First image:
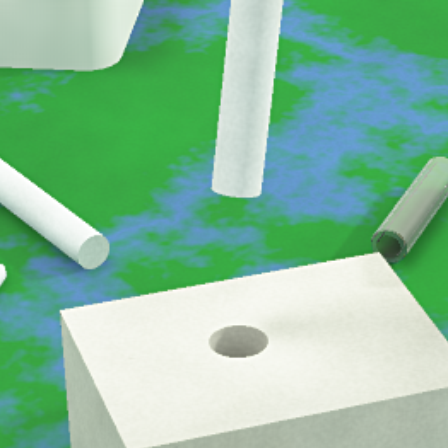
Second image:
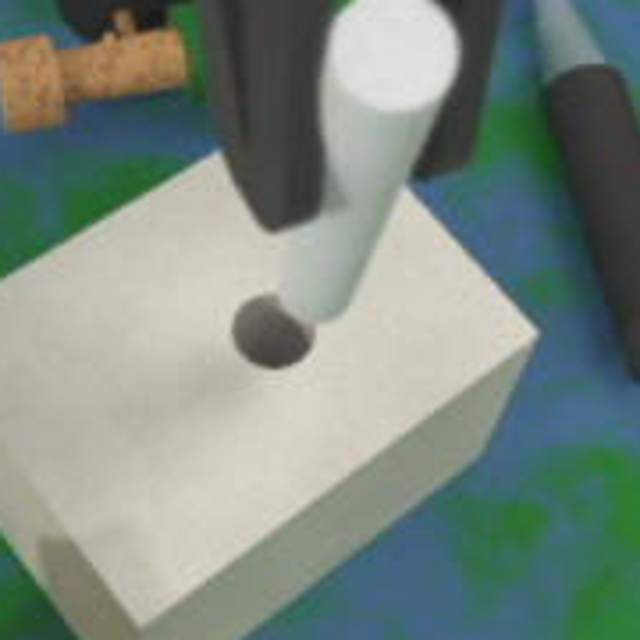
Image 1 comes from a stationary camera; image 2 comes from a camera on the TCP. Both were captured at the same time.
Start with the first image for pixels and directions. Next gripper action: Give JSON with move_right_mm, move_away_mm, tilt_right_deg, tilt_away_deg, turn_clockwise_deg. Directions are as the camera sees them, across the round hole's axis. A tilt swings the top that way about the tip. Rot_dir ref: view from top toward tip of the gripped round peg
{"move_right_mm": 0.1, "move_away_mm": -7.4, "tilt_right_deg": -7, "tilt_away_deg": -14, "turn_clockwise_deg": 0}
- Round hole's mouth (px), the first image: (238,341)
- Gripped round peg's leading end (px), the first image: (236,190)
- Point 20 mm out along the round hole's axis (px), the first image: (237,239)
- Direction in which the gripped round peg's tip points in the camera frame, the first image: [-0.10, 0.91, 0.40]
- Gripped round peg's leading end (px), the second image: (316,286)
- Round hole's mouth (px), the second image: (273,330)
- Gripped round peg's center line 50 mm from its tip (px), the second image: (360,153)
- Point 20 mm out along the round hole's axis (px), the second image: (287,251)
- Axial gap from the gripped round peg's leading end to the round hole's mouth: 25.1 mm
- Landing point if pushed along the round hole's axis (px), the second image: (295,383)
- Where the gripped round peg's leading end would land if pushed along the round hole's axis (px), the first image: (237,318)
